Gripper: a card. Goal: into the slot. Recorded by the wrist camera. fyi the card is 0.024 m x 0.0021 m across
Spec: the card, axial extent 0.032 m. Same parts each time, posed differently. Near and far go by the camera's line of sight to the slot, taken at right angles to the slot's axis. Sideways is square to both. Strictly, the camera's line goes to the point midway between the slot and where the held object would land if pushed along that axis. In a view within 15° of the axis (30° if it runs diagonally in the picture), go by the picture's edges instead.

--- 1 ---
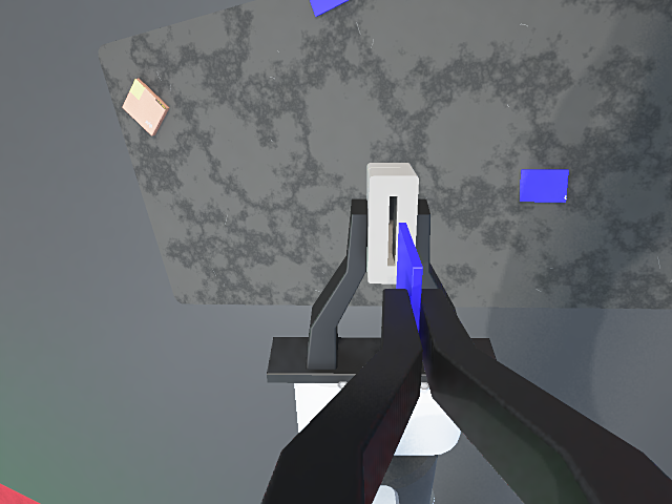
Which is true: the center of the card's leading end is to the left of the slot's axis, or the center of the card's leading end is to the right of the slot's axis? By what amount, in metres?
0.0000 m

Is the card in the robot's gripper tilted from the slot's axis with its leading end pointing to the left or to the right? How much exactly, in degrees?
0 degrees
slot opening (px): [392, 232]
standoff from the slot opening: 0.0282 m

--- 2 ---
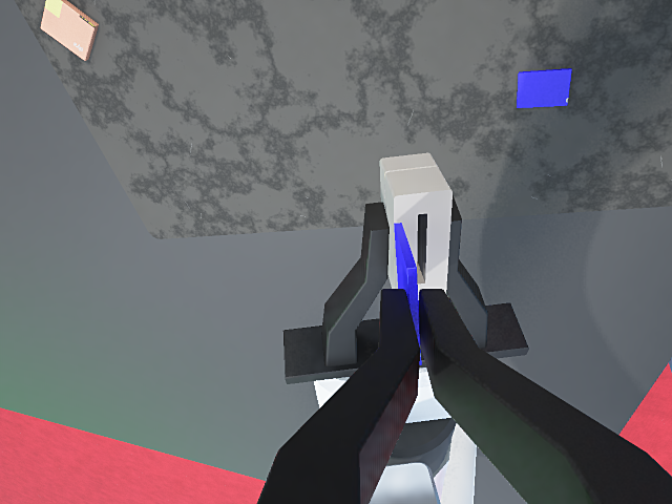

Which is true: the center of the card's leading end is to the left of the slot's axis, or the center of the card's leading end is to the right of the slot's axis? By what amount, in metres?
left, 0.0069 m

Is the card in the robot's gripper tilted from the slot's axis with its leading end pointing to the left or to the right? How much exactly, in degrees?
right, 1 degree
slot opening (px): [421, 250]
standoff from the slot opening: 0.0039 m

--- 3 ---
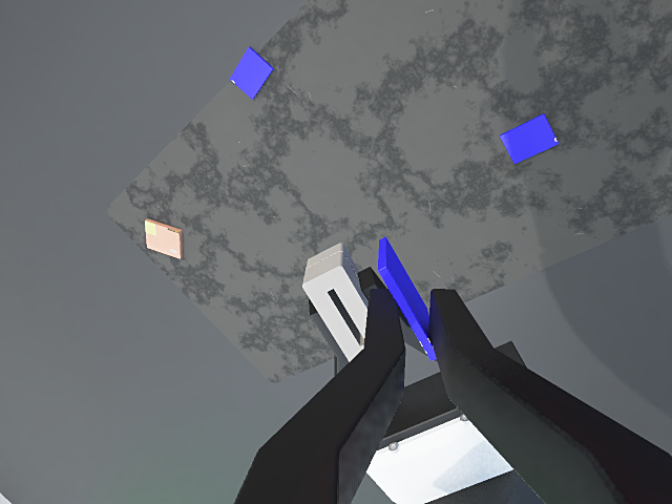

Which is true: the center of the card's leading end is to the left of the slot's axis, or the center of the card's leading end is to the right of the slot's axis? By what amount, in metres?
right, 0.0189 m

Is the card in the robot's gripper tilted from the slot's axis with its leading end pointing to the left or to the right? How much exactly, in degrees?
right, 3 degrees
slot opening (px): [347, 318]
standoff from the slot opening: 0.0261 m

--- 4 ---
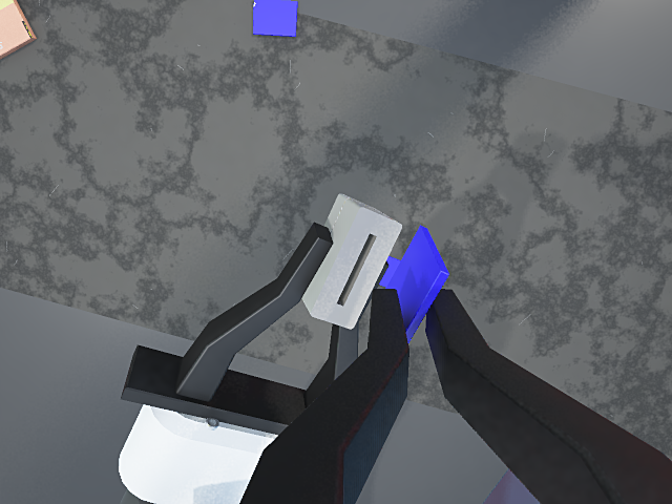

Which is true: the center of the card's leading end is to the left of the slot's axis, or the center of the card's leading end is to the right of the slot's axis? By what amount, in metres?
right, 0.0080 m

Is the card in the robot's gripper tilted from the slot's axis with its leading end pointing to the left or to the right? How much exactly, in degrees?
right, 17 degrees
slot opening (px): [356, 270]
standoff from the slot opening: 0.0175 m

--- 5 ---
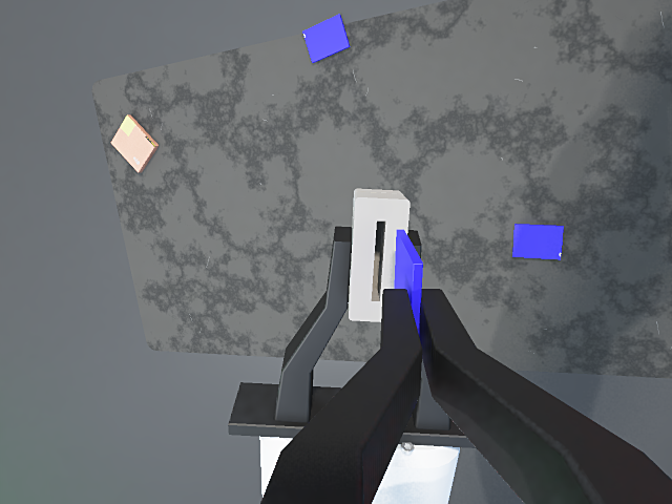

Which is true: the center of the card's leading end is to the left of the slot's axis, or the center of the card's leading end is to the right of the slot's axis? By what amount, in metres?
right, 0.0047 m

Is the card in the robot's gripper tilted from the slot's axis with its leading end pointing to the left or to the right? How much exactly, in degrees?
0 degrees
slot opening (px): [378, 261]
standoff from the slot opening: 0.0075 m

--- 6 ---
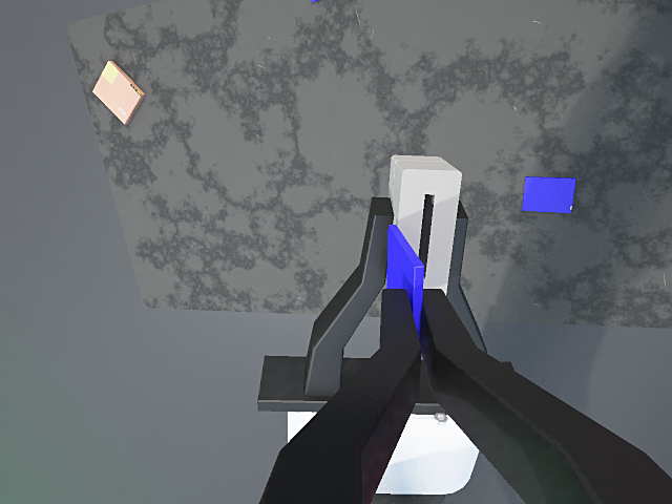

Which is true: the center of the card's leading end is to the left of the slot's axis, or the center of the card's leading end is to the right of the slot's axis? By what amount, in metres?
left, 0.0117 m

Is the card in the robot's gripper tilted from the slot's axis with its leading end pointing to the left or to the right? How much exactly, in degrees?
left, 3 degrees
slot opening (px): [425, 238]
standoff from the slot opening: 0.0003 m

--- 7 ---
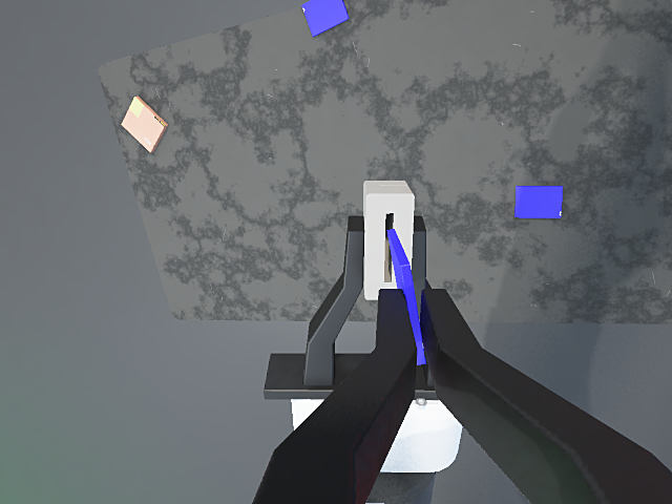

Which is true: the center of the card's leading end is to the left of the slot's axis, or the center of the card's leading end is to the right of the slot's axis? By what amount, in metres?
right, 0.0010 m

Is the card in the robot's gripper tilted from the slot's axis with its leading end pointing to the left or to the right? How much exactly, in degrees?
left, 1 degree
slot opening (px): [388, 248]
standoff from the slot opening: 0.0281 m

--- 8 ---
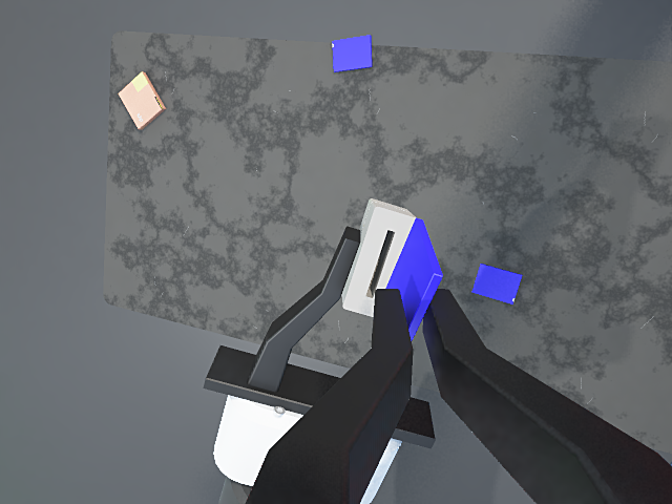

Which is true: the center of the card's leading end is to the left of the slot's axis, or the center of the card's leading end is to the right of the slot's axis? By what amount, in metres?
right, 0.0028 m

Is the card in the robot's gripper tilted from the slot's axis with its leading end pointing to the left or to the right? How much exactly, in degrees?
right, 2 degrees
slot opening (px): [380, 264]
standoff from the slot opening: 0.0310 m
